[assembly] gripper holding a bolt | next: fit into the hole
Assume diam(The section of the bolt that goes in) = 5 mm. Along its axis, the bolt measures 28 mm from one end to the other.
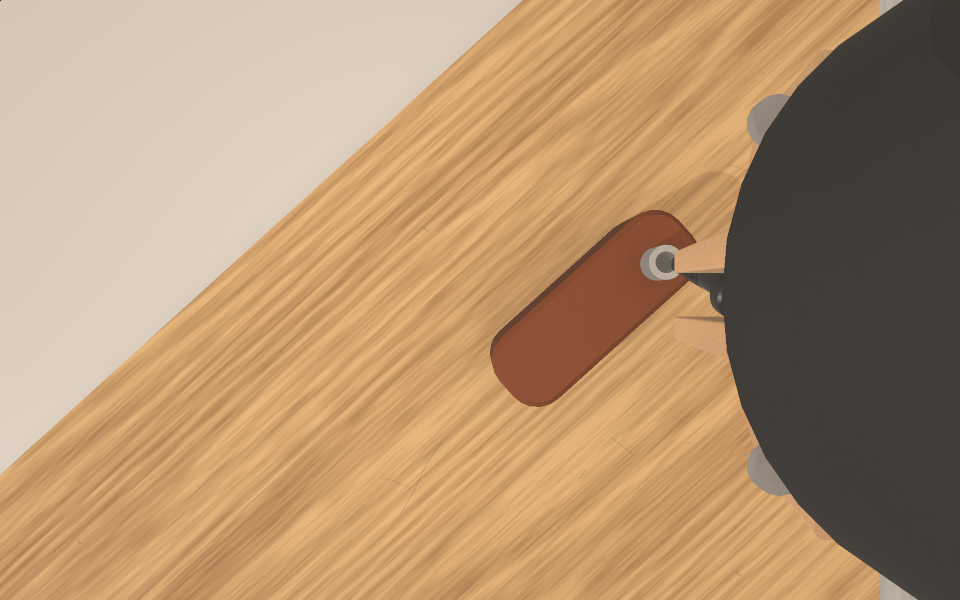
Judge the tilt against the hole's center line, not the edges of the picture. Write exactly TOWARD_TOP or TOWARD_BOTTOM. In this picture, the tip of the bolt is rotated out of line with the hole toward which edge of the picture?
TOWARD_TOP

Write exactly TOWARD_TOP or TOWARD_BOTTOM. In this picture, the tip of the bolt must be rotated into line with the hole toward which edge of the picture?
TOWARD_BOTTOM

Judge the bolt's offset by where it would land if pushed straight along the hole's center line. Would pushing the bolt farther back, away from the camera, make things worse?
No

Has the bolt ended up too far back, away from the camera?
No

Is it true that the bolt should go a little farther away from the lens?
Yes

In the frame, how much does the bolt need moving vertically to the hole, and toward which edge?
0.7 mm, toward the top edge

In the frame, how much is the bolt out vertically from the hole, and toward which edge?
0.7 mm, toward the bottom edge

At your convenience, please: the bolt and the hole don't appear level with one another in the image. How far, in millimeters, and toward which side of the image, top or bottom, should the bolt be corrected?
Toward the top, 0.7 mm
